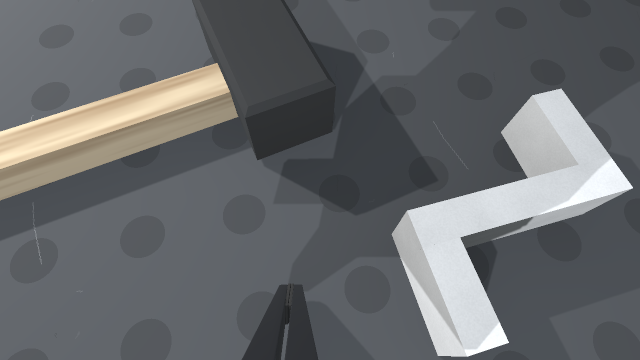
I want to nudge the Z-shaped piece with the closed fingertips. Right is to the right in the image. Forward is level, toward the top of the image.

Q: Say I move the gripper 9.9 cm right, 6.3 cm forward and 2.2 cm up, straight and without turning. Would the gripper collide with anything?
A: Yes

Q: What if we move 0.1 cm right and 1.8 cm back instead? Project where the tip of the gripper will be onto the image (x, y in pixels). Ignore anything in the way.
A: [292, 335]
